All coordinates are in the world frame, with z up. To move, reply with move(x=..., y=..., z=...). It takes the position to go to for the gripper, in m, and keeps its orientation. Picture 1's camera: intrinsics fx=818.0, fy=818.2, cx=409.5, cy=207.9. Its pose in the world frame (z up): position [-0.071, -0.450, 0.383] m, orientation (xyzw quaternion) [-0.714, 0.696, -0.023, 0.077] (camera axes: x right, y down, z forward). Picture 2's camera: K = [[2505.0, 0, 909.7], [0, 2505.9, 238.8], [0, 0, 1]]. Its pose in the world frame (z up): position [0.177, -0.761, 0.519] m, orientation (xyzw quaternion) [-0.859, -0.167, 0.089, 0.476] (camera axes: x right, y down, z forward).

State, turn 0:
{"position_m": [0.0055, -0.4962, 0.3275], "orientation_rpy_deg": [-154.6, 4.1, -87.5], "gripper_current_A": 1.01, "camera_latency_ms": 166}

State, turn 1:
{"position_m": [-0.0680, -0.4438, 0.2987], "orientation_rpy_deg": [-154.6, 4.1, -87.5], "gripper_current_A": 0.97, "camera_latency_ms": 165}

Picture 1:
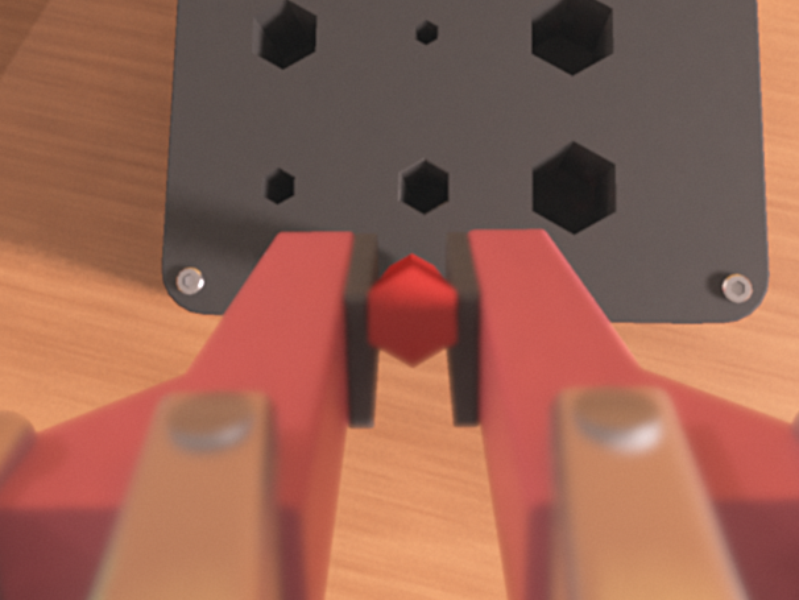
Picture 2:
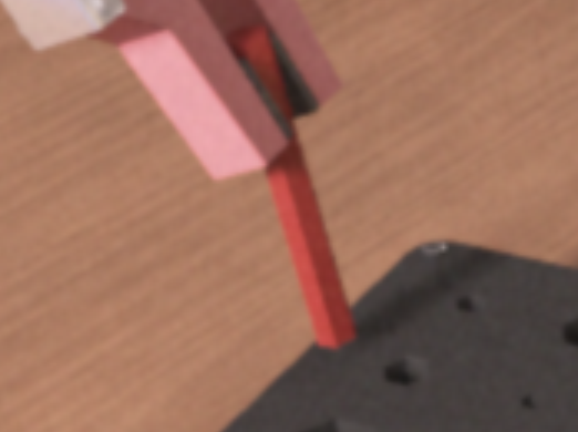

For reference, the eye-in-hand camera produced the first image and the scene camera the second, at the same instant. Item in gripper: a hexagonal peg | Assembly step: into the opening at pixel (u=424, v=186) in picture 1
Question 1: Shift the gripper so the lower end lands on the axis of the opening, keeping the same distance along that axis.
move(x=-0.0528, y=-0.4451, z=0.2987)

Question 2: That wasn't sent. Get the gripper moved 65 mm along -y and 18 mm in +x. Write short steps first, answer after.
Now at [-0.0680, -0.4438, 0.2987]
Move by [0.0180, -0.0650, 0.0000]
x: -0.0680 + 0.0180 = -0.0500
y: -0.4438 - 0.0650 = -0.5088
z: 0.2987 + 0.0000 = 0.2987
Answer: move(x=-0.0500, y=-0.5088, z=0.2987)
